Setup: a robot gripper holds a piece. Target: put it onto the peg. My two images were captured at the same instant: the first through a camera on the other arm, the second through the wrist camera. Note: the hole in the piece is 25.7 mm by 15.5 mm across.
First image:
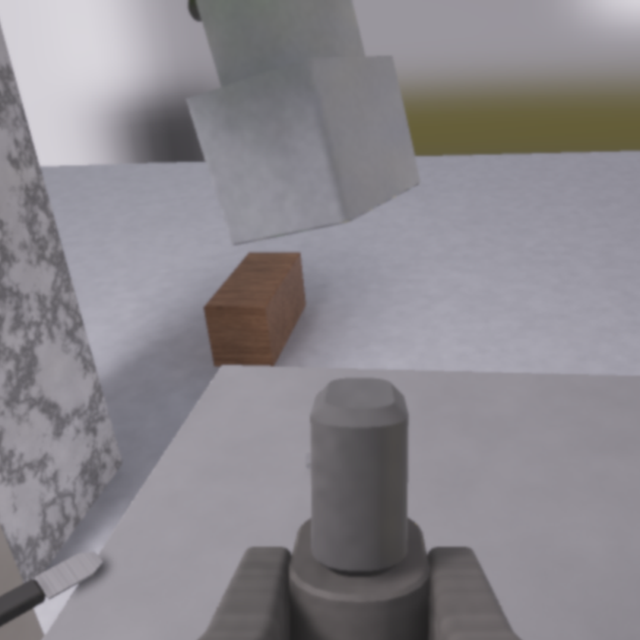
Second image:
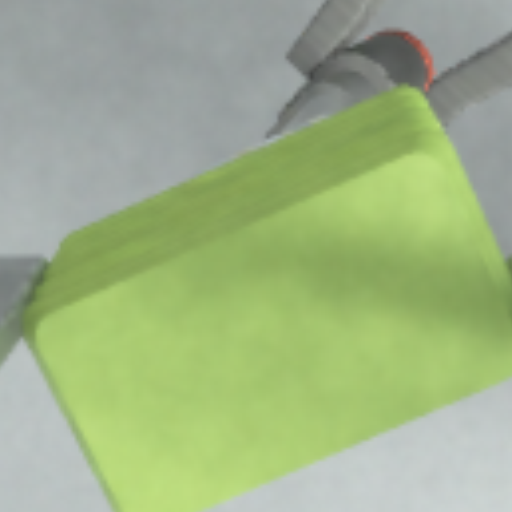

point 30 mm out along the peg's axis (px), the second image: (263,171)
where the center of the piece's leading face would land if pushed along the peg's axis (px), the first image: (334,388)
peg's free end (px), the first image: (359,391)
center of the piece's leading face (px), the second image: (279,188)
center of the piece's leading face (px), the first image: (333,212)

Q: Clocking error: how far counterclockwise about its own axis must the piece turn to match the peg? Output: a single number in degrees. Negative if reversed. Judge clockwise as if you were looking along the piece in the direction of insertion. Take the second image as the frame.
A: 24

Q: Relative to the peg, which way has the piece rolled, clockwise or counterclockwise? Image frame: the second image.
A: clockwise
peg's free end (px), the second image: (307,138)

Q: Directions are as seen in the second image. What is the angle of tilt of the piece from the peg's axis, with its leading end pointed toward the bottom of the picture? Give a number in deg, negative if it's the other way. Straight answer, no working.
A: -3

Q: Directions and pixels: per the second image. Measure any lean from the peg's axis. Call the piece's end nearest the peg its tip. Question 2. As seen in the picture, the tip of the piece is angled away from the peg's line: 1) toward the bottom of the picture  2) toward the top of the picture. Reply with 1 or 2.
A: 2
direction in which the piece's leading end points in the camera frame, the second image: [0.00, -0.14, 0.99]
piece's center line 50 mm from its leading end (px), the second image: (280,299)
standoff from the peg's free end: 25.5 mm

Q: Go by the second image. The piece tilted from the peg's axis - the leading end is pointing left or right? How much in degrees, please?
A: left, 16 degrees

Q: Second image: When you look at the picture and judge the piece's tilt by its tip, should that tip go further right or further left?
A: The tip should go further right.
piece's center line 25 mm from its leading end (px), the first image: (284,24)

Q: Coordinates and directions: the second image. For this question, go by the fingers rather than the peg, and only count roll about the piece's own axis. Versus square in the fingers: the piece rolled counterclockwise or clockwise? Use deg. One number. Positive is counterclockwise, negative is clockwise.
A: 24

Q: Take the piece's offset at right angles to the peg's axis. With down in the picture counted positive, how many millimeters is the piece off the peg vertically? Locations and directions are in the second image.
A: 3.9 mm

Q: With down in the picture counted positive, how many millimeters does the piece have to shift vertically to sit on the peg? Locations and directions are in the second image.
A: -3.9 mm

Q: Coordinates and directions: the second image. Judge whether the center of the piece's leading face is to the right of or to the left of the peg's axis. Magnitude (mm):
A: right, 1.6 mm
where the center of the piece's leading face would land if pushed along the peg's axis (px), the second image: (314,158)
